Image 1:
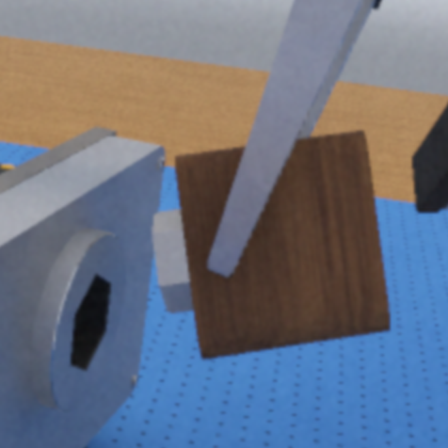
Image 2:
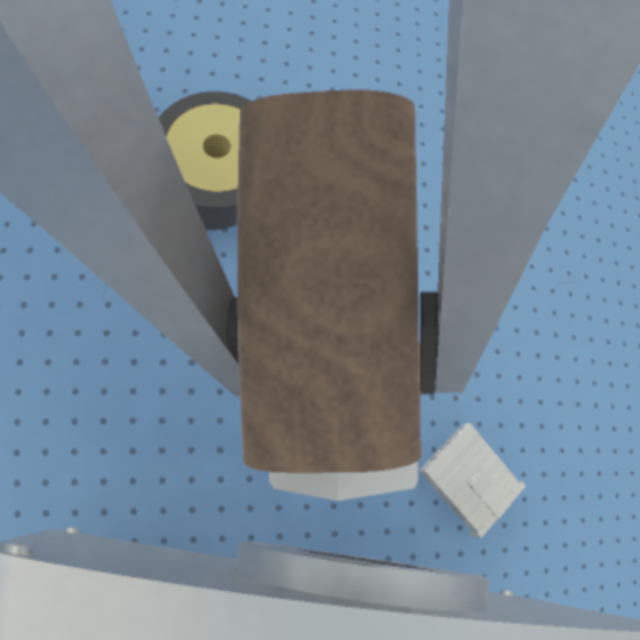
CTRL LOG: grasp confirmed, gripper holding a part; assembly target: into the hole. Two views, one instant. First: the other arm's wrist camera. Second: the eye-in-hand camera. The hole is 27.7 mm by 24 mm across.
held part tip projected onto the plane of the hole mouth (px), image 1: (113, 252)
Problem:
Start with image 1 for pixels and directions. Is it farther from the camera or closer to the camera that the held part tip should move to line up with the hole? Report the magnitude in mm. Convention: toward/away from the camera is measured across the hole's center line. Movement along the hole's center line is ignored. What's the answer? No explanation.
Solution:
closer, 4 mm
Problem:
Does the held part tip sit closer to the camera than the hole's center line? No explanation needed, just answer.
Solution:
no
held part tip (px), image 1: (160, 263)
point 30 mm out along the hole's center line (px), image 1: (196, 350)
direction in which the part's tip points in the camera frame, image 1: [-0.98, 0.13, 0.18]
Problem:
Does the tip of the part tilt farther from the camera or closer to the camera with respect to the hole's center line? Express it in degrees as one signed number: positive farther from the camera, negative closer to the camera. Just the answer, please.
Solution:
-9
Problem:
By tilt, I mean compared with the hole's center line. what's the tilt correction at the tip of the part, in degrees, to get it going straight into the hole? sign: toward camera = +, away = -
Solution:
-9°
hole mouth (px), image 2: (364, 559)
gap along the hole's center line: 14 mm
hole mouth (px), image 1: (91, 323)
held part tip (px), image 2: (347, 477)
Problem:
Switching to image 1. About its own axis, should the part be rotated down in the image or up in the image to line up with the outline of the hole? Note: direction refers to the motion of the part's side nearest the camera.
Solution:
down
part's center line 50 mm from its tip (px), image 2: (341, 174)
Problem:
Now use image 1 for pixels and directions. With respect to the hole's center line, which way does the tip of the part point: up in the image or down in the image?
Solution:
down
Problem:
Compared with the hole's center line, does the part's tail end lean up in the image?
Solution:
yes
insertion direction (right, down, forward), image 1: [-0.92, -0.25, 0.31]
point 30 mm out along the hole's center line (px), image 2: (387, 410)
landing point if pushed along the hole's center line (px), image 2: (335, 558)
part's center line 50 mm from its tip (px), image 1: (351, 235)
